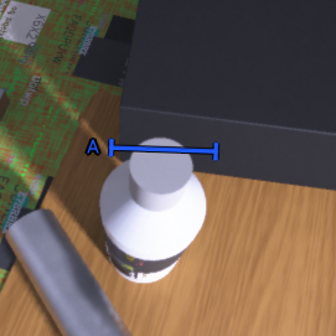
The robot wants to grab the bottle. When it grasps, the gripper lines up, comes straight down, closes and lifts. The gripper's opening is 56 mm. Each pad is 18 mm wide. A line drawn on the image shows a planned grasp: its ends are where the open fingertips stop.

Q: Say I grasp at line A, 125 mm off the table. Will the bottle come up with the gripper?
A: No
